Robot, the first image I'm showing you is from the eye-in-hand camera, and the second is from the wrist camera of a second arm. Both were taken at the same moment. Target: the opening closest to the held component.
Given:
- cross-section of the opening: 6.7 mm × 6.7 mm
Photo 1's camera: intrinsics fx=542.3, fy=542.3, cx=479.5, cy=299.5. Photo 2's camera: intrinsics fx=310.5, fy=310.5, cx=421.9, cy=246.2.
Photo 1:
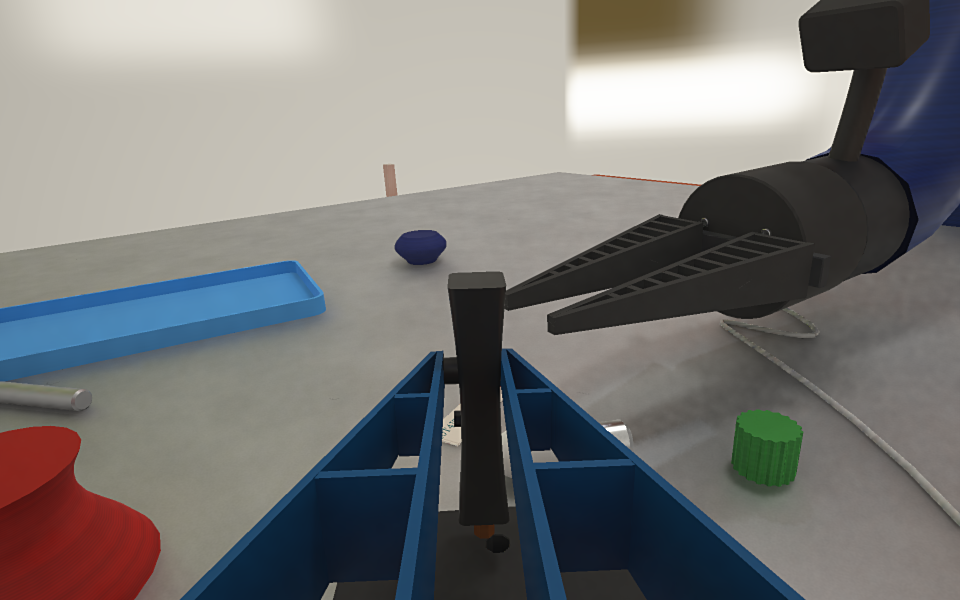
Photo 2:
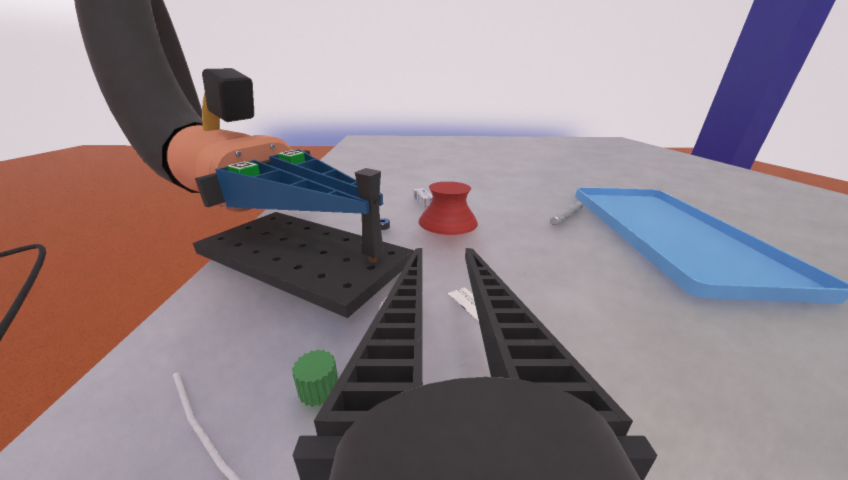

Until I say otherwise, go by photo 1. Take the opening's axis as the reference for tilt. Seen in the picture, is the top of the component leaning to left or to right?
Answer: right
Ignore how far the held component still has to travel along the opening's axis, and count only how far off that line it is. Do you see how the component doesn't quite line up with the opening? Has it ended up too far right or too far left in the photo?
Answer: It's ended up too far left.
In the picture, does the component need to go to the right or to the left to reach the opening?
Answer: It needs to go to the right.
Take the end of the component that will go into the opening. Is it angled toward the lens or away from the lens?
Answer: Toward the lens
